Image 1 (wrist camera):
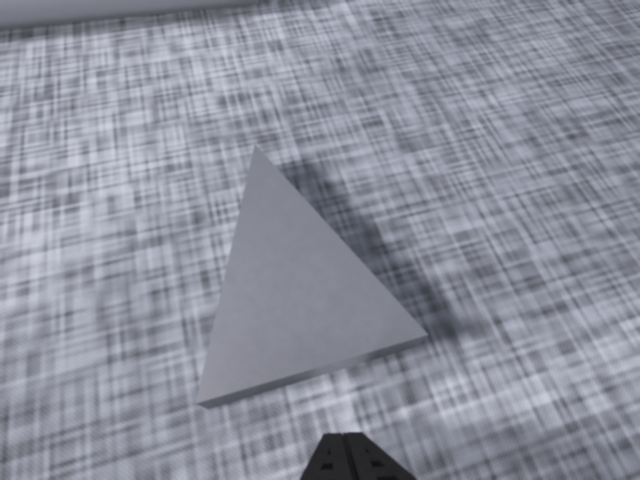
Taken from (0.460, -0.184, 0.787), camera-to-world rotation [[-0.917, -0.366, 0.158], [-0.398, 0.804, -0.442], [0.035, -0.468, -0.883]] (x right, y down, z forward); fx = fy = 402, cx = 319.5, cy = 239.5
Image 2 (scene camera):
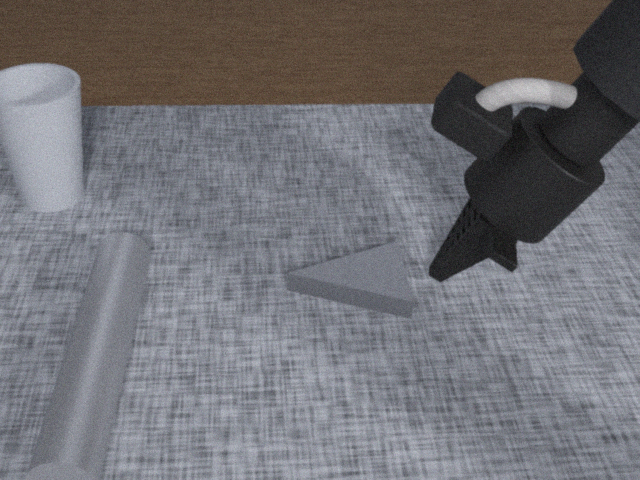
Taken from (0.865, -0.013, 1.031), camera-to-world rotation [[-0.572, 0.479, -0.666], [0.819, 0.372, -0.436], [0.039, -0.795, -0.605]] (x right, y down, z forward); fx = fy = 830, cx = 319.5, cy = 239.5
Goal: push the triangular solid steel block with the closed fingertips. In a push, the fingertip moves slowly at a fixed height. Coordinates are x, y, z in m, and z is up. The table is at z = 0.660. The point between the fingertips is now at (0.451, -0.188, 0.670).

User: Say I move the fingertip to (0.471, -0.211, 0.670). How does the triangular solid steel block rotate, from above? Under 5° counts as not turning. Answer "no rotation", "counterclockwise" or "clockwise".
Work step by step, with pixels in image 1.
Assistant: The push goes from (343, 451) to (307, 339).
In image 1, it goes mostly up.
The center of mass is at (293, 287).
The push's line passes through the center of mass.
Pushing up, through the center of mass, slides it with almost no turn.
Answer: no rotation
